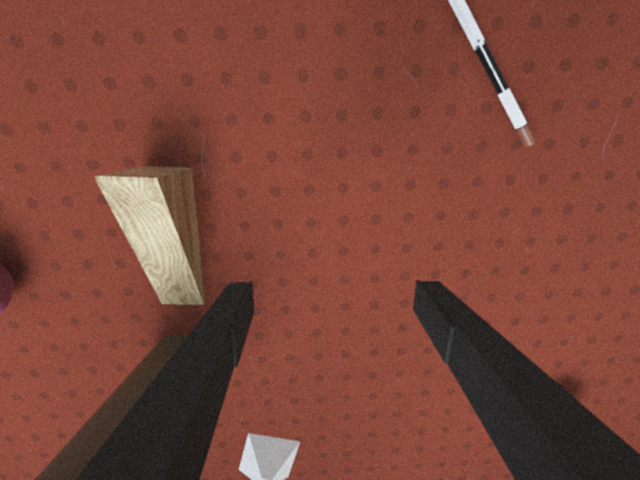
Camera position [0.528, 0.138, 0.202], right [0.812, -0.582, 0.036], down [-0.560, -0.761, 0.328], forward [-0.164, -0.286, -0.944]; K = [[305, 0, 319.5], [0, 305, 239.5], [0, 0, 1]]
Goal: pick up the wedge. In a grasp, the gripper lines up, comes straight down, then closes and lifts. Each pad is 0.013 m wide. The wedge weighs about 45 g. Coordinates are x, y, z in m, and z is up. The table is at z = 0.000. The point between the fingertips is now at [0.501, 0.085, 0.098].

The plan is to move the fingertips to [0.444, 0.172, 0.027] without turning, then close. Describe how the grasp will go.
It's held firmly, and lifts cleanly.

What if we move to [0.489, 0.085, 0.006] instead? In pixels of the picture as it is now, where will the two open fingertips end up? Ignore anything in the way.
[262, 237] and [354, 237]

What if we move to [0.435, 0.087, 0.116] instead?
[99, 415] and [272, 411]

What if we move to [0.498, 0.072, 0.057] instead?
[278, 278] and [395, 277]

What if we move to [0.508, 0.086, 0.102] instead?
[265, 289] and [432, 288]

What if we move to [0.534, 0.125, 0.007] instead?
[278, 146] and [379, 147]

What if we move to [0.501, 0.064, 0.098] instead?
[287, 333] and [439, 331]

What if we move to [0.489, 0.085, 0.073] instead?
[242, 283] and [374, 282]

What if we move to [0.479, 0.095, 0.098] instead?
[191, 308] and [351, 306]
